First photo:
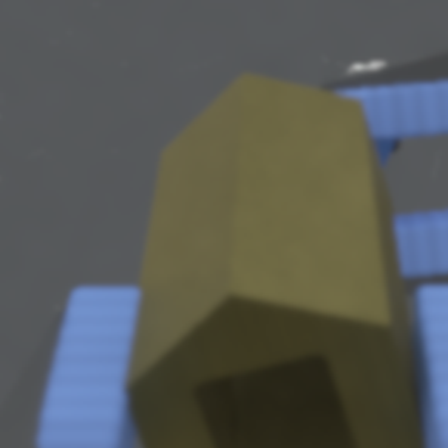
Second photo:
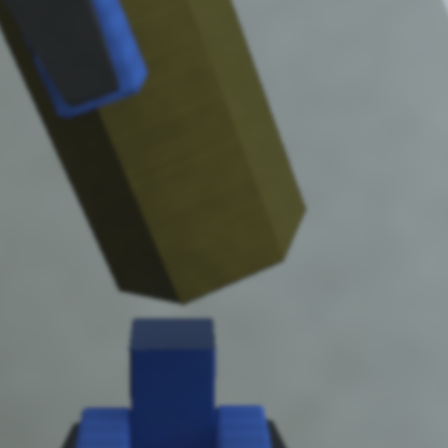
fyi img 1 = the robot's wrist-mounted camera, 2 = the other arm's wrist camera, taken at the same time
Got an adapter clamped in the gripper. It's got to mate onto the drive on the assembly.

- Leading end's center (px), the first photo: (278, 174)
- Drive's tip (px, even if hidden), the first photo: (299, 205)
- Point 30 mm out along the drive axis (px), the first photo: (250, 271)
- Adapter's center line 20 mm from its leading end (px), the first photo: (277, 293)
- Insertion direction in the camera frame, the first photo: [0.11, -0.05, 0.99]
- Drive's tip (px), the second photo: (172, 332)
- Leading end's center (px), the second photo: (214, 252)
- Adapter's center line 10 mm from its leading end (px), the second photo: (181, 172)
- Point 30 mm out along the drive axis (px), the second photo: (170, 64)
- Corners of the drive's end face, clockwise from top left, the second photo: (132, 317), (213, 317), (216, 348), (128, 349)
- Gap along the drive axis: 9.3 mm
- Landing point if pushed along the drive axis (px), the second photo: (214, 331)
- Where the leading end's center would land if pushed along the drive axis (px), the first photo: (291, 160)

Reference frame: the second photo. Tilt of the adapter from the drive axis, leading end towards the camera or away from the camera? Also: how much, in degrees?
7° away

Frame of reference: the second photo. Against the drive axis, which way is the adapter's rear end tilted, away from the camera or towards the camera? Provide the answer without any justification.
Towards

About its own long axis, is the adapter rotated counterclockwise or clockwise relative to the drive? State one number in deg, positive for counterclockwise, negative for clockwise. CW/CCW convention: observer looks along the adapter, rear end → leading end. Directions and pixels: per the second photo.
9

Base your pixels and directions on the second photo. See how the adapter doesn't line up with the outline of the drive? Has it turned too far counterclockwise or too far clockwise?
counterclockwise

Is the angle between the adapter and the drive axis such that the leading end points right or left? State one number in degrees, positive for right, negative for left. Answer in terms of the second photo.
21

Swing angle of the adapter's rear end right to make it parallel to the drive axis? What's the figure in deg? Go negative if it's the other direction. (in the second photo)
21
